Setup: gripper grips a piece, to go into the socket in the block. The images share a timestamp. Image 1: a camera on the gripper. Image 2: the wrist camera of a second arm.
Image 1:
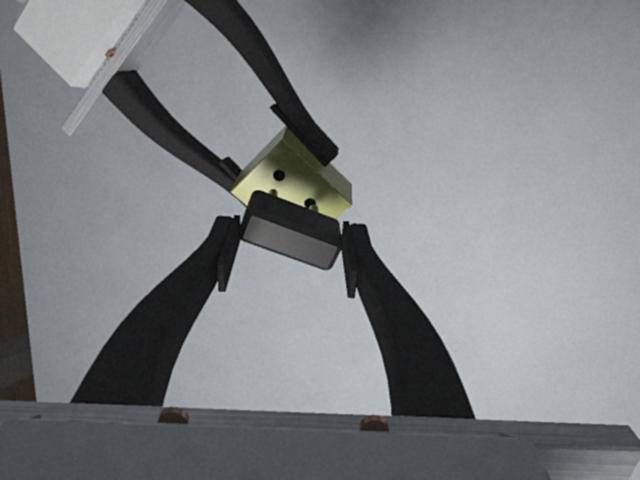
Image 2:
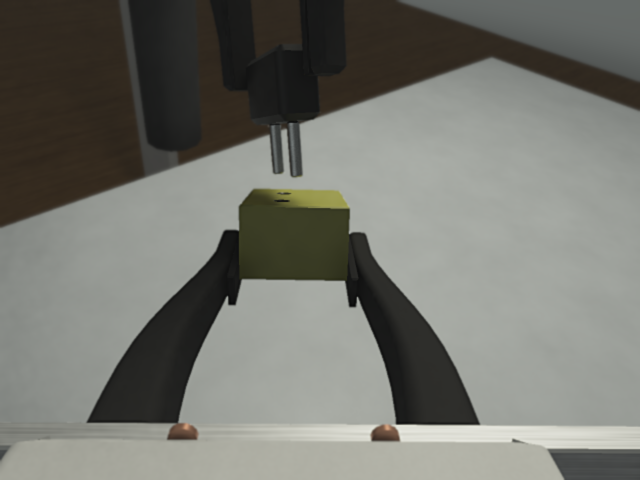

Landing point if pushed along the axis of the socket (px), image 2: (287, 196)
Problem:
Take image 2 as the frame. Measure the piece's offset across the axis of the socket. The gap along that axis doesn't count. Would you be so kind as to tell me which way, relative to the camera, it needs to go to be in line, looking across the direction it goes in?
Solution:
Toward the camera
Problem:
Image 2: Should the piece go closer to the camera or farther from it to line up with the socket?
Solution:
Closer
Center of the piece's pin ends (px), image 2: (287, 175)
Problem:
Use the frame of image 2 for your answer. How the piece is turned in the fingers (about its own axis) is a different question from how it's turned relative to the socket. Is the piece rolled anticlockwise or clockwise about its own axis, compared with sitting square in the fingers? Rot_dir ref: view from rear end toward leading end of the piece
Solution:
Clockwise
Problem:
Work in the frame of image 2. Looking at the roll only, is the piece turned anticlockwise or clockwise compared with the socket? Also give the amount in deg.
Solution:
Anticlockwise, 22°
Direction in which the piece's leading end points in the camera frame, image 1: [-0.01, -0.45, 0.89]
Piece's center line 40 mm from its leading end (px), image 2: (278, 55)
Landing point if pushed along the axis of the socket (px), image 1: (295, 194)
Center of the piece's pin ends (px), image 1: (293, 201)
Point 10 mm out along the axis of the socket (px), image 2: (283, 168)
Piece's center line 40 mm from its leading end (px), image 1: (290, 242)
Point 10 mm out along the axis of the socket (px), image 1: (292, 199)
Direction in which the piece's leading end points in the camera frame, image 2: [0.06, 0.97, 0.23]
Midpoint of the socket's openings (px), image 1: (294, 189)
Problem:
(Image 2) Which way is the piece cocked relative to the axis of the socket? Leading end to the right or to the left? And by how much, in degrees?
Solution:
Right, 5°
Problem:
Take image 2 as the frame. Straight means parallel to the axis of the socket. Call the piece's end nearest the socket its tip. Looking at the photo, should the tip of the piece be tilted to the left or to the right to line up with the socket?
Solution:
To the left.
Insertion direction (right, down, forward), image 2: [-0.03, 0.97, 0.23]
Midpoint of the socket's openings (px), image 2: (283, 196)
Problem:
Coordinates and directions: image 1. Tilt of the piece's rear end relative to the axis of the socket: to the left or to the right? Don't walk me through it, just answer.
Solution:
Right
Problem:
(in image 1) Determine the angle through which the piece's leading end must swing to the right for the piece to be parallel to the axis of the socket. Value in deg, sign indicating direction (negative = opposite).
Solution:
3
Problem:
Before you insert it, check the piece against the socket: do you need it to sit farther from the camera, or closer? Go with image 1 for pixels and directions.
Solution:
Closer
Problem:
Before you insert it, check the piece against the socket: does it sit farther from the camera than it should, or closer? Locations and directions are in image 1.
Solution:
Farther
